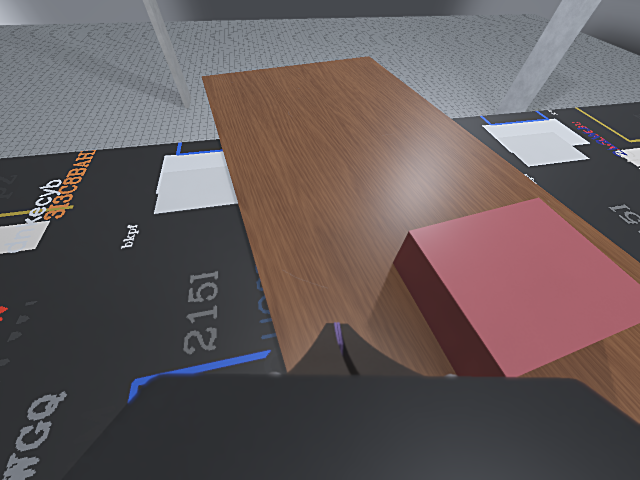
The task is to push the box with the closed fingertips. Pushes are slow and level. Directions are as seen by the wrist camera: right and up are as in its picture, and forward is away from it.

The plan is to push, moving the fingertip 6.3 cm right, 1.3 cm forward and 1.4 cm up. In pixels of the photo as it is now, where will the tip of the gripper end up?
[470, 290]

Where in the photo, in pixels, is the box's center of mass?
[506, 282]

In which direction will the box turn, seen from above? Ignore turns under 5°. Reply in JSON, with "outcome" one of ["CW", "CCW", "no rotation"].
{"outcome": "no rotation"}

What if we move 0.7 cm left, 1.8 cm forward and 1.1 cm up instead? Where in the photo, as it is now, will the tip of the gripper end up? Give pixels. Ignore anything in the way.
[319, 294]
